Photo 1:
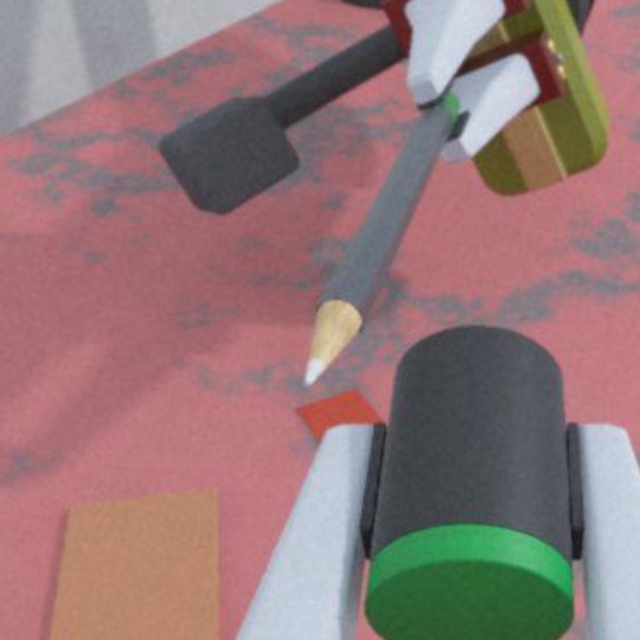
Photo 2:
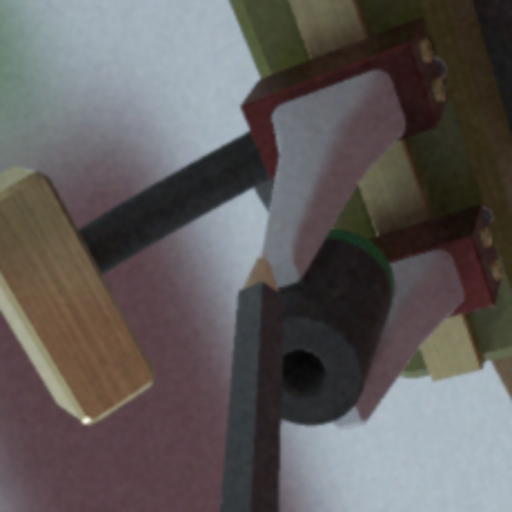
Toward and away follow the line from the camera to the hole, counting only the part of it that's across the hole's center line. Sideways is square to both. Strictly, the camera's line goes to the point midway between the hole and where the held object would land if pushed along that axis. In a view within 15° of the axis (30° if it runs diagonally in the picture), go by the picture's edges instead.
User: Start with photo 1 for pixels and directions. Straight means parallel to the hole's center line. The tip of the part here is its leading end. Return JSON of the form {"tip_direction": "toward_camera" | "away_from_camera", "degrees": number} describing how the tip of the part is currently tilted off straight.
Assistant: {"tip_direction": "toward_camera", "degrees": 10}

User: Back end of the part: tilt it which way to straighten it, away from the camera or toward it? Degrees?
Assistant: Toward the camera, 10°

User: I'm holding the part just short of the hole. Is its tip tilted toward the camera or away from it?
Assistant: Toward the camera.

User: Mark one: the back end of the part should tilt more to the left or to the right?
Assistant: left

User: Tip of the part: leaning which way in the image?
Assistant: Left

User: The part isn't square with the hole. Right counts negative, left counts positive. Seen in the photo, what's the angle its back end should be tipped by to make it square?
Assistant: 7°

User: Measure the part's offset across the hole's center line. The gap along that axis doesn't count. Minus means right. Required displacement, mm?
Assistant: -22.8 mm

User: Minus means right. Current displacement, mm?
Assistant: 22.8 mm

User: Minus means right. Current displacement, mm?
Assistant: 22.8 mm

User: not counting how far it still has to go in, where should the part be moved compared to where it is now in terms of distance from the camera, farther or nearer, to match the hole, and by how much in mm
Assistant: nearer, 9.0 mm

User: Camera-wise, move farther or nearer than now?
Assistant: Nearer

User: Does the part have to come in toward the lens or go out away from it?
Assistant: in
